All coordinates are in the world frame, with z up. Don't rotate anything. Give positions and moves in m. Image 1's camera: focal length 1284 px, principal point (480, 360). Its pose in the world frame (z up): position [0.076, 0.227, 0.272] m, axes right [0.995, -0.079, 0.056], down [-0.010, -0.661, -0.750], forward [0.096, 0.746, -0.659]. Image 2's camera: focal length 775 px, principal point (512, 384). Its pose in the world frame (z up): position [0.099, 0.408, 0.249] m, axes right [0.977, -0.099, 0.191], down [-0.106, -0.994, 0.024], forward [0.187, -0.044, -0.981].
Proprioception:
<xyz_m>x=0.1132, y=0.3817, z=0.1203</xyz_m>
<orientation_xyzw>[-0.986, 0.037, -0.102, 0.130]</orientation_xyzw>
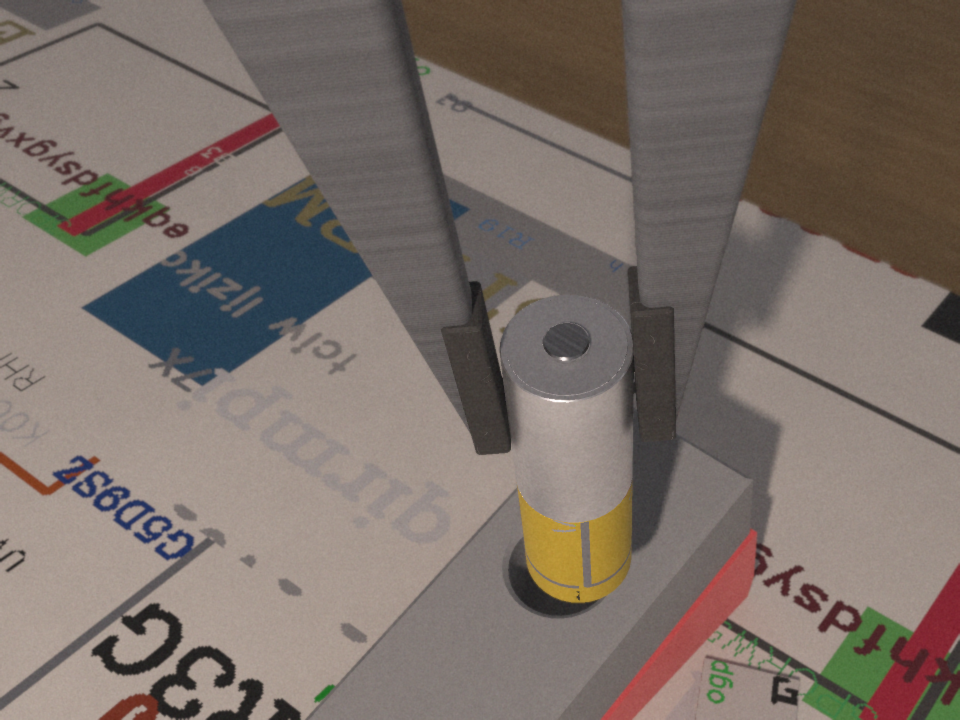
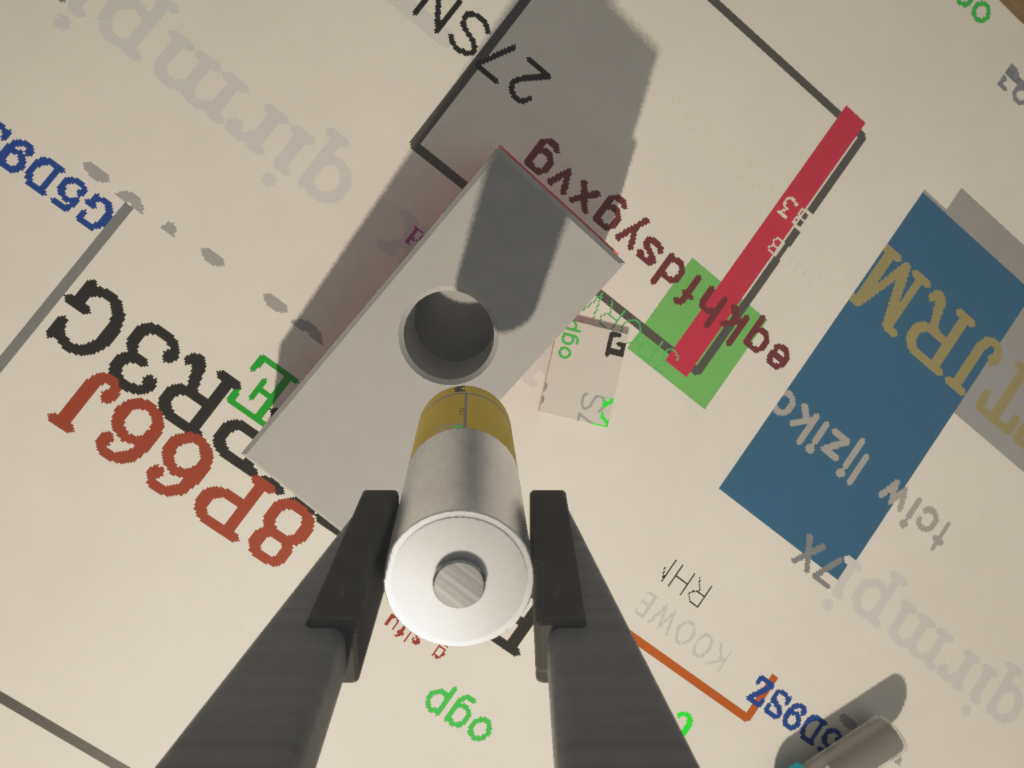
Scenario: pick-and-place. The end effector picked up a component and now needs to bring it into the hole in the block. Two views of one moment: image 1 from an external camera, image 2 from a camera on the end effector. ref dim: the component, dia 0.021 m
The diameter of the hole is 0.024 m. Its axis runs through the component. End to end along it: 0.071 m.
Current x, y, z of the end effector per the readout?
x=0.1132, y=0.3817, z=0.1203
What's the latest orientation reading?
[-0.986, 0.037, -0.102, 0.130]
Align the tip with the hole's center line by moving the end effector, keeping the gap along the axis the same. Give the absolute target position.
x=0.1082, y=0.3972, z=0.1225
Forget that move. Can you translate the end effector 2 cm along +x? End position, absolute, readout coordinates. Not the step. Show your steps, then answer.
Now at x=0.1132, y=0.3817, z=0.1203
Move by x=0.0200, y=0.0000, z=0.0000
x: 0.1132 + 0.0200 = 0.1332
y: 0.3817 + 0.0000 = 0.3817
z: 0.1203 + 0.0000 = 0.1203
Answer: x=0.1332, y=0.3817, z=0.1203
